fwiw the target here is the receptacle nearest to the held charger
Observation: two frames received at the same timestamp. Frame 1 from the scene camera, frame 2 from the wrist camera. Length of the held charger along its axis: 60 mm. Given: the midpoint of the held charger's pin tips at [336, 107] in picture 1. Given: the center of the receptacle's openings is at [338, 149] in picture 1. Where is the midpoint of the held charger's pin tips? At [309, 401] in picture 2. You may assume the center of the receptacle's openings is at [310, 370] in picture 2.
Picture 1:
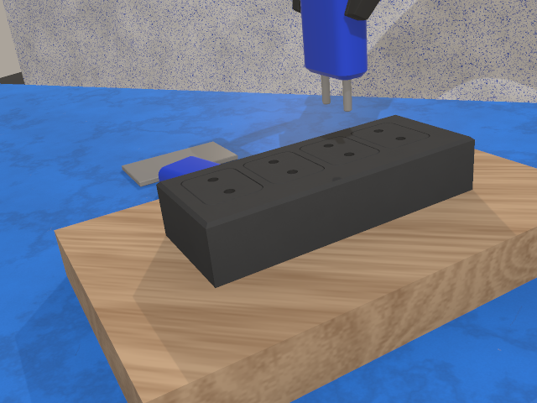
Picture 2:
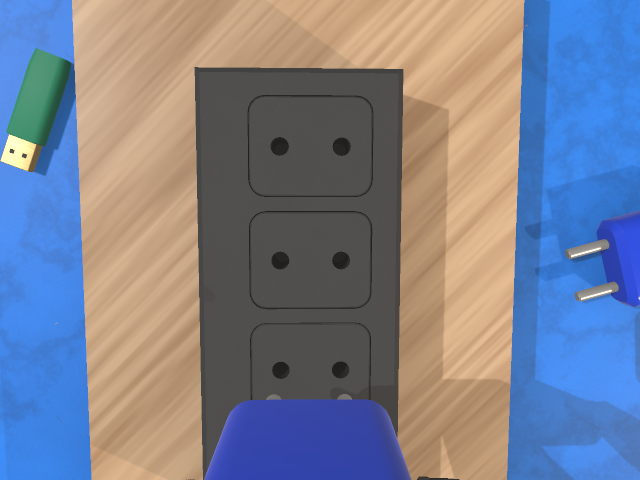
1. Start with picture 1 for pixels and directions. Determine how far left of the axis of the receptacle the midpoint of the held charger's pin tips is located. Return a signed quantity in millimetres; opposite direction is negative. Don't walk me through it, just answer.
-0.4
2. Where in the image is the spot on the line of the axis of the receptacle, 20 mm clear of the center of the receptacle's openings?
[336, 114]
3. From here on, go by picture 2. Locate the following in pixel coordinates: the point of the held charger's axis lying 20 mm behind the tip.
[308, 437]
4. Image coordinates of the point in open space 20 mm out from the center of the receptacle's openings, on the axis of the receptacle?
[311, 395]
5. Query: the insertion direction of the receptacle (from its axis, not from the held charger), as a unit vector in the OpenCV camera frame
[-0.03, -0.09, 1.00]
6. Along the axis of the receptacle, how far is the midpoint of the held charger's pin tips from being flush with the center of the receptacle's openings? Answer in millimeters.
23.9 mm
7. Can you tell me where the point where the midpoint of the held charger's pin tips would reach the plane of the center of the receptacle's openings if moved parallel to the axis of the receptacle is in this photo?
[309, 370]
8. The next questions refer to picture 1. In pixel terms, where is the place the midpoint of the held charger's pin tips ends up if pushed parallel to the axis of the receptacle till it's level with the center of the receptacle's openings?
[339, 150]
